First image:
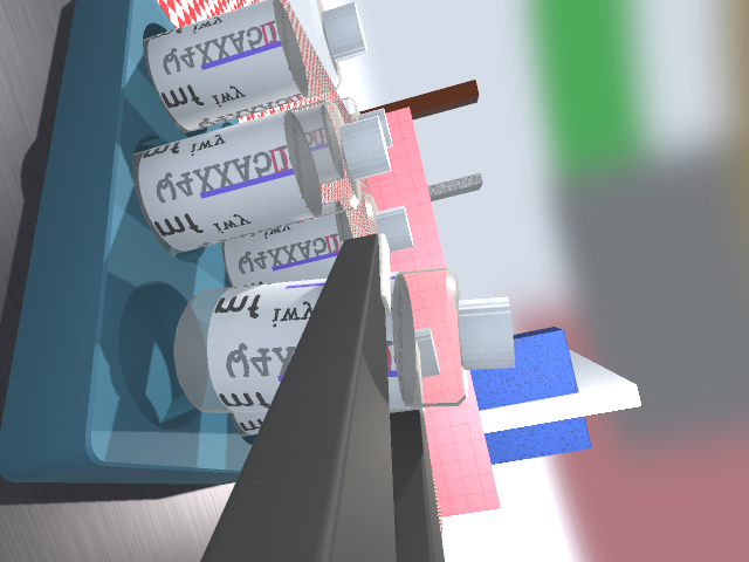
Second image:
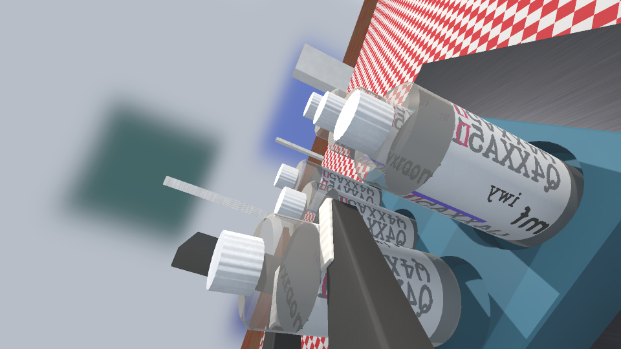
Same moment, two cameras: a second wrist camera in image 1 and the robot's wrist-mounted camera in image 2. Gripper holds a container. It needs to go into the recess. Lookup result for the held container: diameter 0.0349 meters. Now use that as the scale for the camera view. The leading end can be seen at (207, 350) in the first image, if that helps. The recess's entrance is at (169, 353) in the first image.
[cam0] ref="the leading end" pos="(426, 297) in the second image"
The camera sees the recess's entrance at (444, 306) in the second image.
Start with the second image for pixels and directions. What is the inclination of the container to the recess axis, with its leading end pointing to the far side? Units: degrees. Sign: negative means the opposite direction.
+7

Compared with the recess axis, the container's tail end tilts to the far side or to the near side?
near side

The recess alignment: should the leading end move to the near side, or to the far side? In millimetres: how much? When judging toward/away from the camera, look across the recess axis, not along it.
far side, 2 mm

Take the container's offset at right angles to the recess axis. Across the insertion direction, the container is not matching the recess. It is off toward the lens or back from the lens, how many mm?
Toward the lens, 2 mm.

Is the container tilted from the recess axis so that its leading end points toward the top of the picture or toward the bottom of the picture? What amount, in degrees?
up, 6°

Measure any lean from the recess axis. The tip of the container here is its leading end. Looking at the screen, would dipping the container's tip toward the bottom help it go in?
Yes

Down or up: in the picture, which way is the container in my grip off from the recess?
up

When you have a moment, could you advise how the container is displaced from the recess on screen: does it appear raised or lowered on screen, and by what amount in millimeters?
Raised, 1 mm
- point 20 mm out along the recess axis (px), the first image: (233, 339)
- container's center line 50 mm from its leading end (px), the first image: (376, 340)
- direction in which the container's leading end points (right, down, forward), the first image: [-0.97, 0.09, 0.23]
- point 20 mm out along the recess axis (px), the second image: (404, 294)
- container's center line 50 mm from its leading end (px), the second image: (317, 277)
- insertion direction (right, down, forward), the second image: [0.91, 0.36, 0.23]
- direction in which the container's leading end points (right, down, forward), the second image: [0.89, 0.29, 0.36]
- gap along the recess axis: 11 mm
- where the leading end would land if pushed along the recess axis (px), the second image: (447, 304)
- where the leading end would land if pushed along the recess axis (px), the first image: (173, 357)
